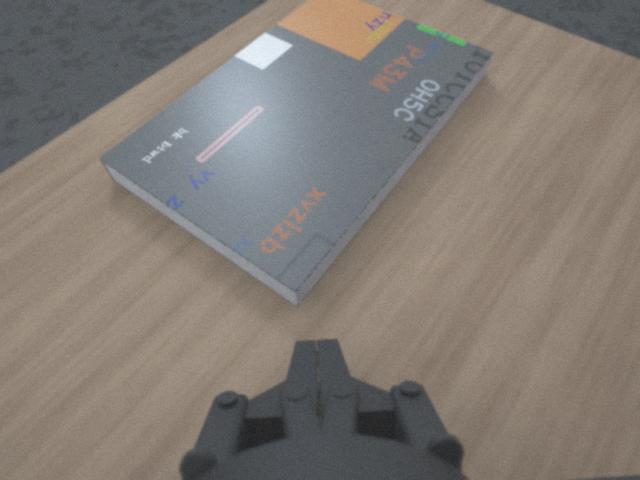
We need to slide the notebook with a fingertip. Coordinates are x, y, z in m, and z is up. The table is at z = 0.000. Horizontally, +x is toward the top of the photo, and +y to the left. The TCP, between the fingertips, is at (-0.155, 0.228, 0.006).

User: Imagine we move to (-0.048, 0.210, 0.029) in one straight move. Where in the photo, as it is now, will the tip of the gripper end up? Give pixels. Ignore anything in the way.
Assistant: (365, 64)

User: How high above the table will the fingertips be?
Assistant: 0.029 m

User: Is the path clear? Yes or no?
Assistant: No
